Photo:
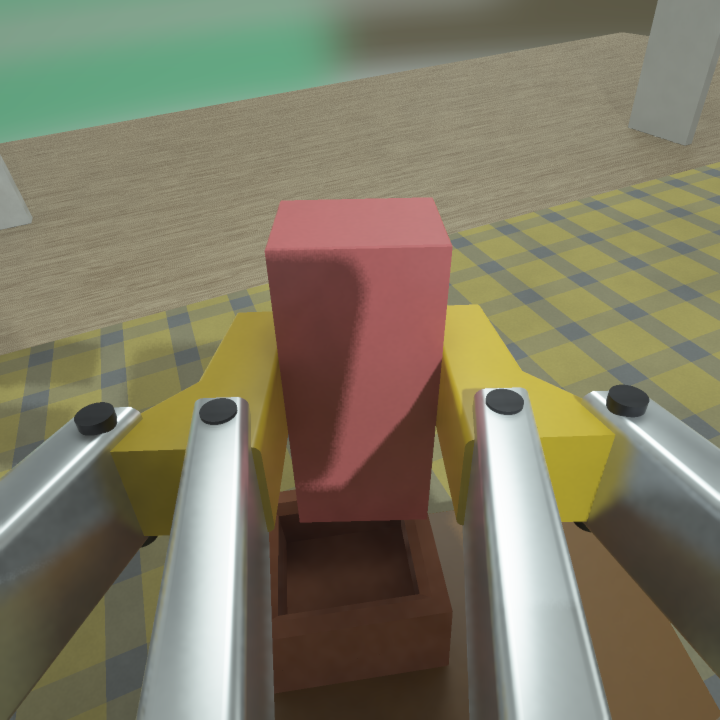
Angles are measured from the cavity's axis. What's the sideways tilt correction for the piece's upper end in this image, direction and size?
Left, 4.2°
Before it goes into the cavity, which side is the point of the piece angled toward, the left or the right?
It's angled toward the left.
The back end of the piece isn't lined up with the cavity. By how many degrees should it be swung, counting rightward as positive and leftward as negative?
-4.2°
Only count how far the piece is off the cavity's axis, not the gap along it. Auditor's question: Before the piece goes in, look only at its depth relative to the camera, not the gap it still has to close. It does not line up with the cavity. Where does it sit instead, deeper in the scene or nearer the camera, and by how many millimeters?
Deeper in the scene, 8.1 mm
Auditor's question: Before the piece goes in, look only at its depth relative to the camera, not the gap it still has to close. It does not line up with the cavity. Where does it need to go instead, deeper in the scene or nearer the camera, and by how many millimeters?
Nearer the camera, 8.1 mm
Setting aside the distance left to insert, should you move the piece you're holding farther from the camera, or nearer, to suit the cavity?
Nearer
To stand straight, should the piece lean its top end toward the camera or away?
toward
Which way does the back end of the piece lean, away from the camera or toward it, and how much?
Away from the camera, 3.6 degrees.
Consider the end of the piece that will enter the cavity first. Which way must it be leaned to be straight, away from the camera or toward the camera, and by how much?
Away from the camera, 3.6°
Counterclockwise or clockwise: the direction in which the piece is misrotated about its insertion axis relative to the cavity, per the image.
clockwise
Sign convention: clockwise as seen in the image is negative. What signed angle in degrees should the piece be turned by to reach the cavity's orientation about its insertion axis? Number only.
5.4
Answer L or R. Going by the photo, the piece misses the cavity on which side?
R
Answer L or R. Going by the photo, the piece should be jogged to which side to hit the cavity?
L
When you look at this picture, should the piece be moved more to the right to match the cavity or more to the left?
left
